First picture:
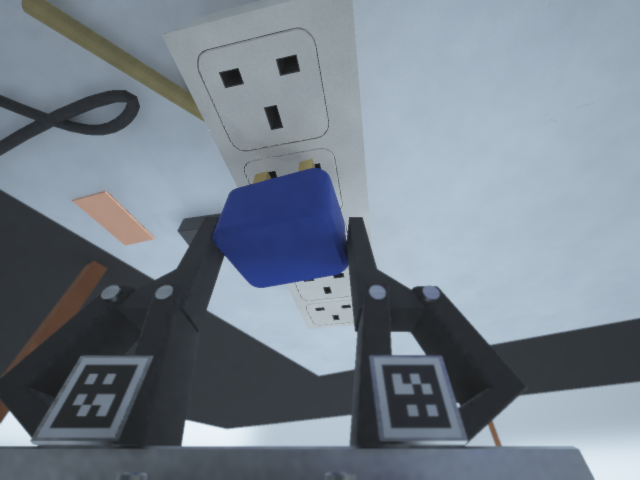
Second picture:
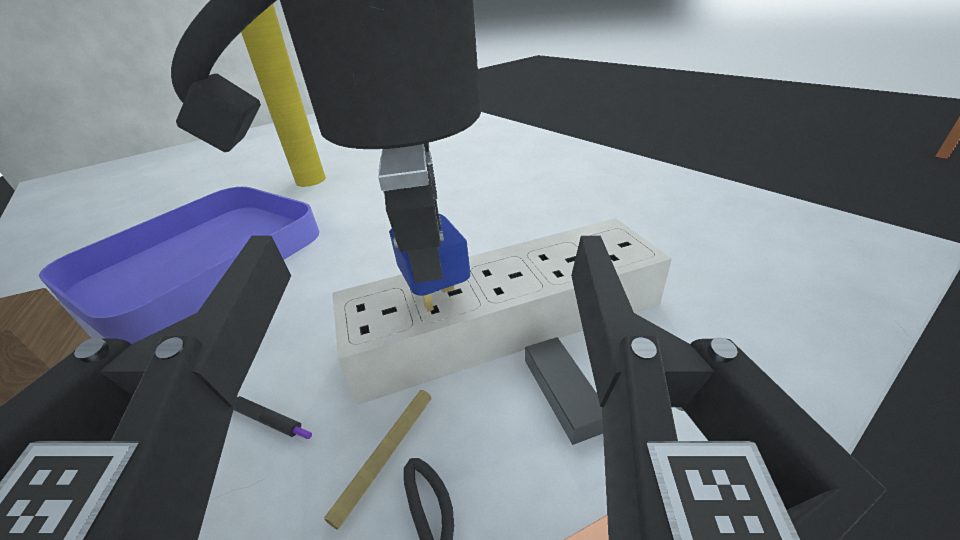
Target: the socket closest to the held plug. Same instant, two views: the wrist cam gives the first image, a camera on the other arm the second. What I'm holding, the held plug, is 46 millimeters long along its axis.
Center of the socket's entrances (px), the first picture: [295, 189]
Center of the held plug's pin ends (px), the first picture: [292, 186]
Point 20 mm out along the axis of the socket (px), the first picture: [293, 214]
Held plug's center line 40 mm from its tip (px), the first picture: [284, 246]
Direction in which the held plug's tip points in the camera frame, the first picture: [0.00, -0.72, 0.69]
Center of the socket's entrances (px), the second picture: [444, 295]
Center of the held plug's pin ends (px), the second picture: [437, 293]
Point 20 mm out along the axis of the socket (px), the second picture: [439, 271]
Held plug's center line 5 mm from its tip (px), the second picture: [435, 287]
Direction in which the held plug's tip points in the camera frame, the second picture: [0.08, 0.80, 0.59]
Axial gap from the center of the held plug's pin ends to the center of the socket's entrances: 3.5 mm
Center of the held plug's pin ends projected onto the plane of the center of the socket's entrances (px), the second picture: [437, 297]
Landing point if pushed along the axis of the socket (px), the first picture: [292, 182]

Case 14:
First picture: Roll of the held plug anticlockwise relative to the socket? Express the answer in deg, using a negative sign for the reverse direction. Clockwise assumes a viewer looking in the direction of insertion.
+5.9

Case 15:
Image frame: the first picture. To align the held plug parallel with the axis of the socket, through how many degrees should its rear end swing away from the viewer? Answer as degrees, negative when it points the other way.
0.0

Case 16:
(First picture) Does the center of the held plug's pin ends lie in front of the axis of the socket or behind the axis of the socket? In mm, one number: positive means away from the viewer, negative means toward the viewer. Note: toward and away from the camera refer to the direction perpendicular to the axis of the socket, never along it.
-4.0

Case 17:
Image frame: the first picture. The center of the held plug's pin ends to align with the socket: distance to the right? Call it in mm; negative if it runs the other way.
+2.0
